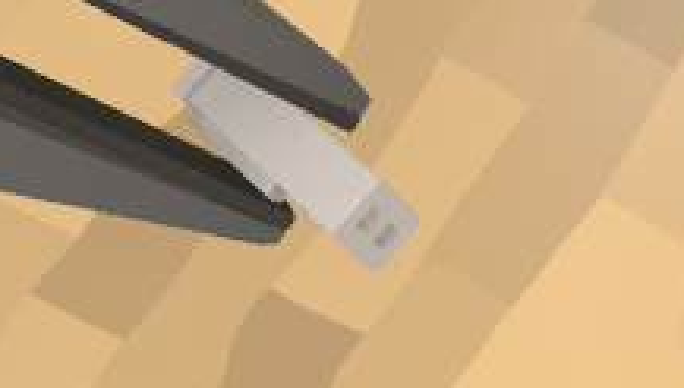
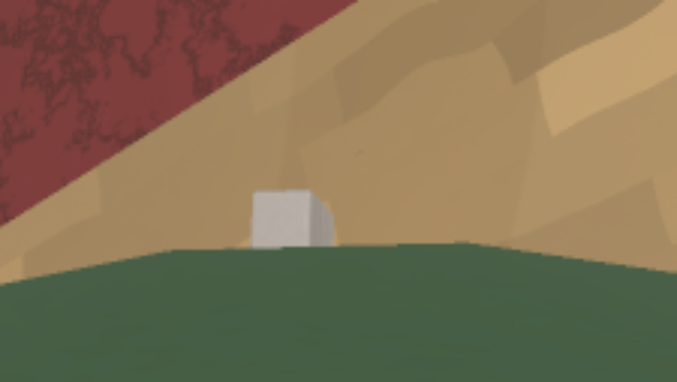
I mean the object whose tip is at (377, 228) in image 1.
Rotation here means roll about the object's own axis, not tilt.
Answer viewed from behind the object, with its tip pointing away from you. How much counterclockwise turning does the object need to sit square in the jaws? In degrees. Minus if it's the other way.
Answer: -17
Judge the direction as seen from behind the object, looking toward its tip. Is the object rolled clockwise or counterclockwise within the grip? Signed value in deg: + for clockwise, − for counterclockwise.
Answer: -17
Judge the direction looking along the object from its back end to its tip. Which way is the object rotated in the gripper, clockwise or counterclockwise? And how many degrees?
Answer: 17 deg counterclockwise
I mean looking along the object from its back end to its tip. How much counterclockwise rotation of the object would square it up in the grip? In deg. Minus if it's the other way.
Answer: -17
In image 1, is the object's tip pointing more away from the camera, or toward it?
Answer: Toward
